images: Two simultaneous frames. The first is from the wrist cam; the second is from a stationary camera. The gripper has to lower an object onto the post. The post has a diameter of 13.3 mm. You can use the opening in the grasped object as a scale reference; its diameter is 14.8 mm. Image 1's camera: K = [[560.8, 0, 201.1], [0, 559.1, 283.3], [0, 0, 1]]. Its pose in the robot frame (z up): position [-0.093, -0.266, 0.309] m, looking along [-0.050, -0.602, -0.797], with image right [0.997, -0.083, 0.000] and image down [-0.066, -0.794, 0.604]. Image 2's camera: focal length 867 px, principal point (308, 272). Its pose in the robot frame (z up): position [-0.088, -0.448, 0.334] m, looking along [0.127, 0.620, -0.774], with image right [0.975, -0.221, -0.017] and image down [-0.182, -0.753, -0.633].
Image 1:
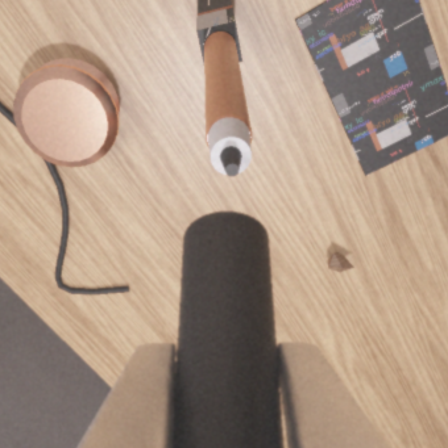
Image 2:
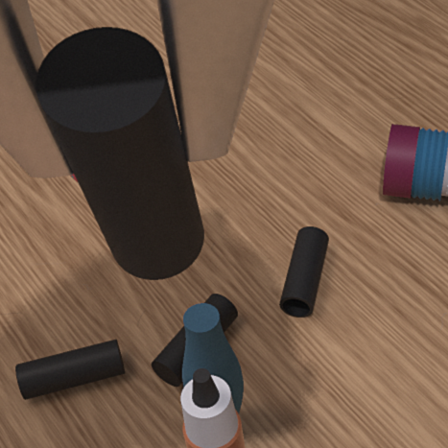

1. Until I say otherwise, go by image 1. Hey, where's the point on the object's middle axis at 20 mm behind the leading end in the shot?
(226, 317)

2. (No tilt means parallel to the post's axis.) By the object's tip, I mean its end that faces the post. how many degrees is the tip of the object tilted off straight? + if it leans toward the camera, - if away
+15°

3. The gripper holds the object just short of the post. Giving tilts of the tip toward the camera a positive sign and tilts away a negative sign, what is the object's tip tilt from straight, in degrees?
+15°

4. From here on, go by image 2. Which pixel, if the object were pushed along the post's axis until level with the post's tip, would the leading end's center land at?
(185, 361)

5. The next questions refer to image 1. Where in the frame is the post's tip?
(232, 170)

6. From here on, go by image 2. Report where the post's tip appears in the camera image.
(201, 375)

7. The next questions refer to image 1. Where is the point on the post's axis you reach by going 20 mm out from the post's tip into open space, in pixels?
(235, 205)

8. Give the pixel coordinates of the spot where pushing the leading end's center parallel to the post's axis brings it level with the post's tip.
(220, 155)

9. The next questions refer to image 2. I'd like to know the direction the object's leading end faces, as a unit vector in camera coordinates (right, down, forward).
[0.00, 0.41, 0.91]

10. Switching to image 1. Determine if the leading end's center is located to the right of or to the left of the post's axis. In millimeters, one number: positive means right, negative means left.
-2.9

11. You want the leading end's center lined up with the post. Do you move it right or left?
Right

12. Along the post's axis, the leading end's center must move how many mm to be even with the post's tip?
43.6 mm

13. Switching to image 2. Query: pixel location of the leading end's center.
(157, 237)

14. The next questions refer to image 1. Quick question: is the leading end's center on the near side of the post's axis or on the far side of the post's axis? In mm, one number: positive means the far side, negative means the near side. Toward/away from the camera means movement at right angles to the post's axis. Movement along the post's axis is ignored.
-4.9

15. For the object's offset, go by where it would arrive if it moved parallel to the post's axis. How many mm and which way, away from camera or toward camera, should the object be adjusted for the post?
4.9 mm away from the camera.

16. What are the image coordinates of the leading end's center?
(225, 240)

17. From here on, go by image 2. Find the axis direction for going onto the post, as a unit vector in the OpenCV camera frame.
[0.02, 0.63, 0.77]

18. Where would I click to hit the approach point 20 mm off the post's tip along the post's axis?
(190, 324)

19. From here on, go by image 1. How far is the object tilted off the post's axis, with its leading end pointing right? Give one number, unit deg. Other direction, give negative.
3
